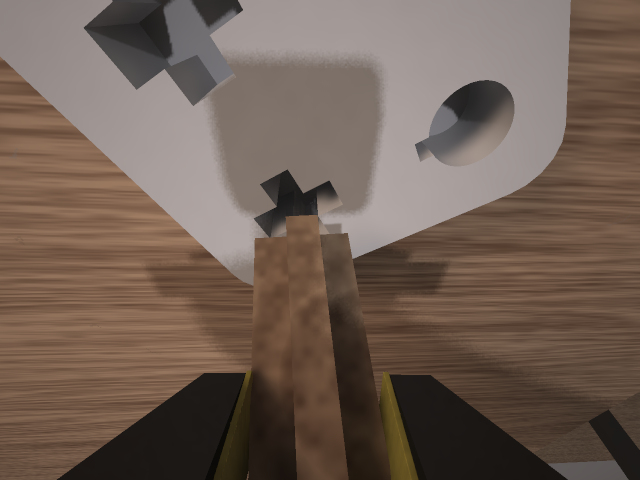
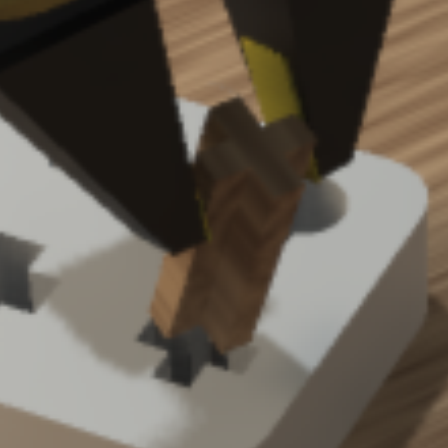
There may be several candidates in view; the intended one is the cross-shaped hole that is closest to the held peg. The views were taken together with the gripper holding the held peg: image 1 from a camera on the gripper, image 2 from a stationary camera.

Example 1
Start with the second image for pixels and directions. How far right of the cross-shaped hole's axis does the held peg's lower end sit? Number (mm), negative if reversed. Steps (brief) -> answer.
Tip at (205, 305), cross-shaped hole at (197, 344)
Gap along the axis ≈ 10.2 mm
Pushed straight in, it lands at (208, 348)
Its miss has a component of 10.5 px right
Scale that way ≈ 5.68 px/mm
Offset = 10.5 / 5.68 = 1.8 mm
So: 1.8
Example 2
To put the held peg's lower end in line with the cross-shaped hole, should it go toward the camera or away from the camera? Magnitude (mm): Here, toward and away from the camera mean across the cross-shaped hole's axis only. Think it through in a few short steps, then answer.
The second image: tip at (205, 305), cross-shaped hole at (197, 344)
The first image: tip at (302, 243), cross-shaped hole at (297, 211)
Let g be the gap along the axis, d the offset away from the second image's camera, and s the offset to the right in the second image
s ≈ 1.8 mm
In the second image it looks 6.8 mm out along the axis: 0.74 g + 0.68 d = 6.8
In the first image it looks 7.0 mm out along the axis: 0.54 g - 0.74 d + 0.4 s = 7.0
Solving: g = 10.2 mm, d = -1.1 mm
So: away, 1.1 mm
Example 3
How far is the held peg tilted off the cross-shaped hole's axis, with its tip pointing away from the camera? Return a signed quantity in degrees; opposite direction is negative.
14
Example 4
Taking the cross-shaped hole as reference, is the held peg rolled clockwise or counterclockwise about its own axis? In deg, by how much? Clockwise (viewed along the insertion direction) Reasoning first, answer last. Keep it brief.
Across its tip, its midline runs from (175, 262) to (236, 348)
Matched to the cross-shaped hole, that would run from (155, 277) to (255, 332)
So it's rolled about 29° clockwise
So: clockwise, 29°
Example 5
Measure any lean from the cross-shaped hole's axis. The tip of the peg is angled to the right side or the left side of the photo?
It is angled to the left side.
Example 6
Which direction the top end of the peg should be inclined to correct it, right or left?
It should be inclined to the left.
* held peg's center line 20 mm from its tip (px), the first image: (309, 332)
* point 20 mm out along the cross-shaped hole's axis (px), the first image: (296, 267)
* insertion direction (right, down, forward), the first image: [-0.05, -0.64, 0.77]
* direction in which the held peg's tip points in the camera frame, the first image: [-0.10, -0.85, 0.53]
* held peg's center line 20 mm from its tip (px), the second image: (227, 238)
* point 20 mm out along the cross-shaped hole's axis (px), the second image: (192, 259)
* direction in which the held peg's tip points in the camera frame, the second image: [-0.19, 0.52, 0.83]
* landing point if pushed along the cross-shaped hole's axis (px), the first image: (302, 217)
